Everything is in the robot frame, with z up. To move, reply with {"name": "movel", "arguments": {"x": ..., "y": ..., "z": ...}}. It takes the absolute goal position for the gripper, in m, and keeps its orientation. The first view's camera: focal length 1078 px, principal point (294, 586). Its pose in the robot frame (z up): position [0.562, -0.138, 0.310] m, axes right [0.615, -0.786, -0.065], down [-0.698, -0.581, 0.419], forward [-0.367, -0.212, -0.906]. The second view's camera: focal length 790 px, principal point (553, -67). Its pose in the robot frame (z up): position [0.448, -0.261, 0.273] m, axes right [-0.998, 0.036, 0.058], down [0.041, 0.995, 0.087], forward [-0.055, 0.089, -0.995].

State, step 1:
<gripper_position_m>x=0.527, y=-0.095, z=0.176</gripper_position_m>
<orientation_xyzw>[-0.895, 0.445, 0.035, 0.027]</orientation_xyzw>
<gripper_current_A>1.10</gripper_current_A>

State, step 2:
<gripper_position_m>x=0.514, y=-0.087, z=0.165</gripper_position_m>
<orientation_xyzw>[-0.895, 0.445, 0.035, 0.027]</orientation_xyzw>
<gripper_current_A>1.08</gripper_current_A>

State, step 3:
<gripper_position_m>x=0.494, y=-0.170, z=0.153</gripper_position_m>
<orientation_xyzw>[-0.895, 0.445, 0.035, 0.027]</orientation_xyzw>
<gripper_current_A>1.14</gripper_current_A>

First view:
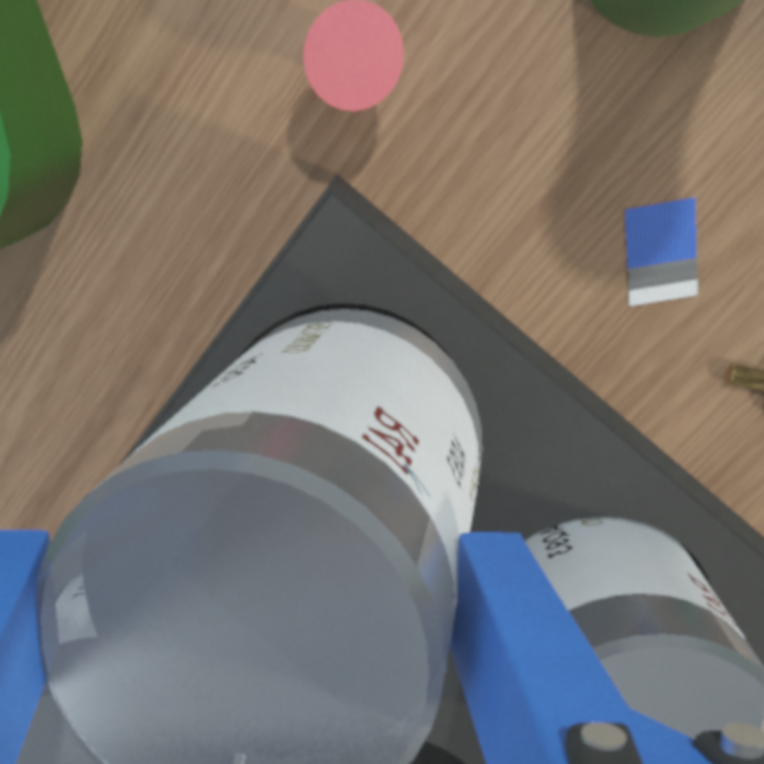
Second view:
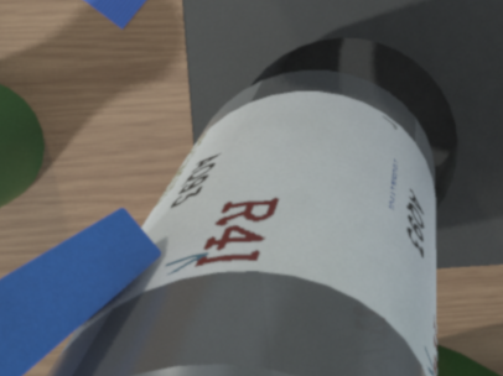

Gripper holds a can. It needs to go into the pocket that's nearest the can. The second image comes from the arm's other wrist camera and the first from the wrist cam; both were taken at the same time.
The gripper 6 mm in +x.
{"name": "movel", "arguments": {"x": 0.500, "y": -0.170, "z": 0.153}}
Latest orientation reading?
[-0.895, 0.445, 0.035, 0.027]
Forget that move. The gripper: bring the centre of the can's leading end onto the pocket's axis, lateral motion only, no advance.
{"name": "movel", "arguments": {"x": 0.490, "y": -0.171, "z": 0.153}}
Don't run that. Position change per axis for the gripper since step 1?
x=-0.033, y=-0.075, z=-0.023
